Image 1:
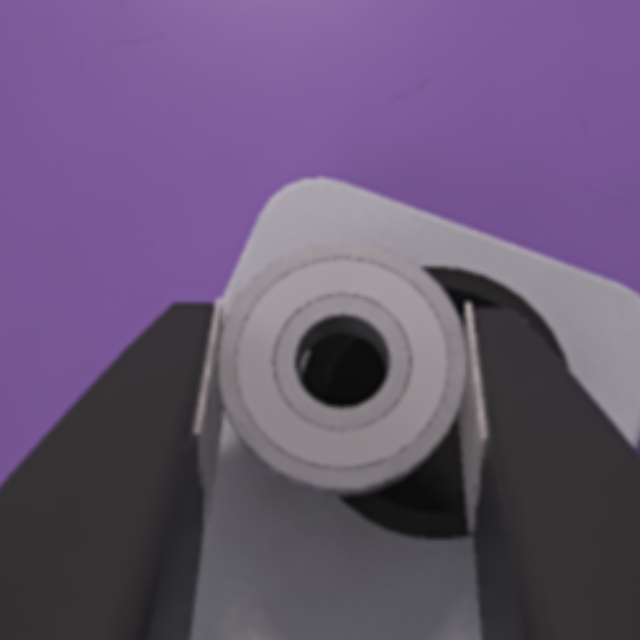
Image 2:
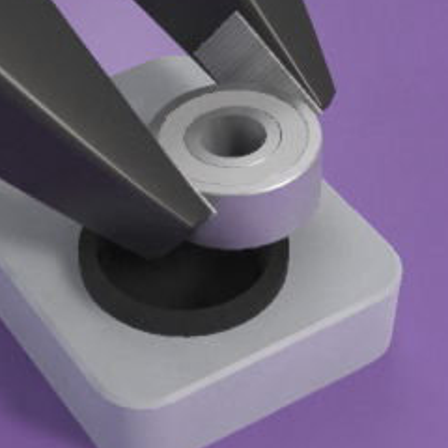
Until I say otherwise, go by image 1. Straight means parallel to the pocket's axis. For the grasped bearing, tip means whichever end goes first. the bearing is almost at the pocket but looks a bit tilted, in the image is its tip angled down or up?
its tip is angled up.
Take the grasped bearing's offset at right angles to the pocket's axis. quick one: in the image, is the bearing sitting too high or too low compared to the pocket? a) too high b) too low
a
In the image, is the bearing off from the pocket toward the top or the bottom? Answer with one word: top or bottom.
top
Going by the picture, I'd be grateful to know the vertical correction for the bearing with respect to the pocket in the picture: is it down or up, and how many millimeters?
Down, 1.8 mm
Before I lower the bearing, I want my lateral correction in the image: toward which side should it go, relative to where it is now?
The right.
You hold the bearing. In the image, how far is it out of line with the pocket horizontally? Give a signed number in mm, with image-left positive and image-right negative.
+13.9 mm
